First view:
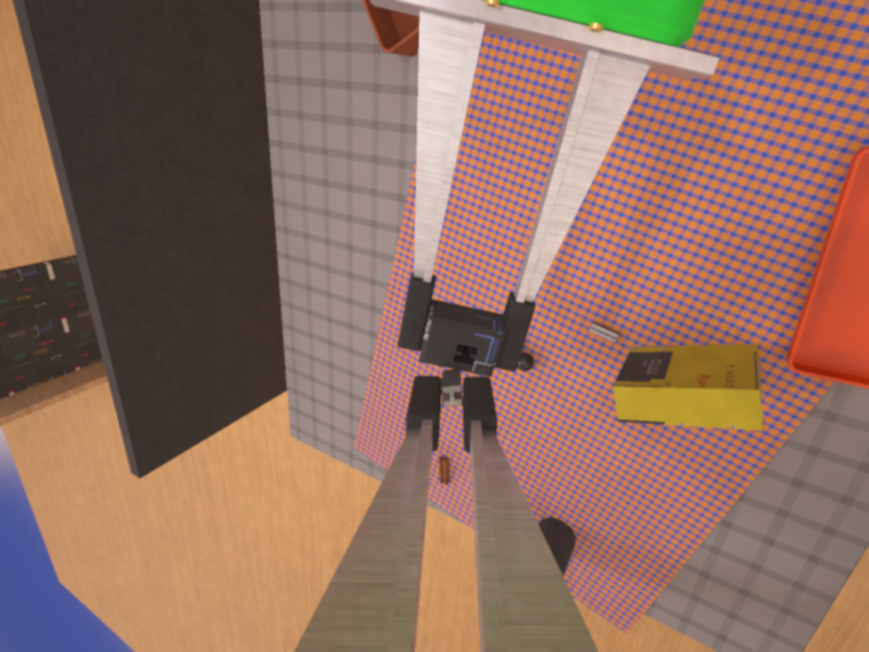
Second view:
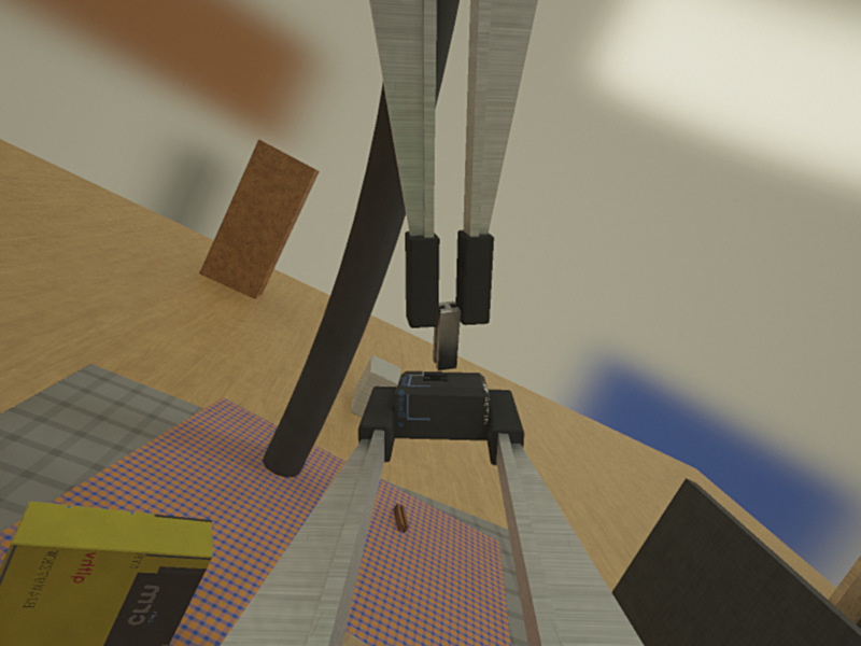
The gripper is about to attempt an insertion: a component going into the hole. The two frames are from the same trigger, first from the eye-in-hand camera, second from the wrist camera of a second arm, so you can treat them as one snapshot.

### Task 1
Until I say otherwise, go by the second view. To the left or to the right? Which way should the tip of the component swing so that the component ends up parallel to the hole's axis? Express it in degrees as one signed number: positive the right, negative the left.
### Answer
+1
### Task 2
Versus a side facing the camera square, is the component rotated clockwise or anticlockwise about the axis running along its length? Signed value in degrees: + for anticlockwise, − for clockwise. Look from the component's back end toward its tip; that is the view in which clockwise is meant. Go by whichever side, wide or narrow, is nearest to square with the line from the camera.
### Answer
+18
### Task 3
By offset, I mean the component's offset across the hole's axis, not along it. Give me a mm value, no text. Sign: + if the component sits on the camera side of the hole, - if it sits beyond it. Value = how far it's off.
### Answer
-11.4
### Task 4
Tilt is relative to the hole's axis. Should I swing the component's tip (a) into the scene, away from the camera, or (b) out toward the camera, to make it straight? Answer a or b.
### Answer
b
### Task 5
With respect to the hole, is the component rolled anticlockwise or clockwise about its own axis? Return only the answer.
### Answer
Anticlockwise
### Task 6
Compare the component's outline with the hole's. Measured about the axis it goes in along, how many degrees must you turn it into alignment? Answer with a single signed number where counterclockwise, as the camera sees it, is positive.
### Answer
-18 degrees
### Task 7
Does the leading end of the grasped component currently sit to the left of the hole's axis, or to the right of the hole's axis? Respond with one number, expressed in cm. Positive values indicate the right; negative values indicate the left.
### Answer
+0.34
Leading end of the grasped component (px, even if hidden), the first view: (452, 377)
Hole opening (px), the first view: (466, 355)
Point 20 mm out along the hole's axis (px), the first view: (464, 383)
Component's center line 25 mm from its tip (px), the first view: (451, 396)
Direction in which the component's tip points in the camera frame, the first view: [0.02, -0.15, 0.99]
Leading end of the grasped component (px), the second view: (444, 365)
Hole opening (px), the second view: (435, 377)
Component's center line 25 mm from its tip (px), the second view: (447, 307)
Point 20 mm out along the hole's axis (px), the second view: (436, 322)
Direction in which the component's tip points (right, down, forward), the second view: [-0.04, 0.87, 0.48]
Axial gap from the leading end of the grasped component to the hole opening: 0.15 cm
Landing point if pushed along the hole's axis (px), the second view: (444, 368)
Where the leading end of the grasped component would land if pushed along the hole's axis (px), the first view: (452, 375)
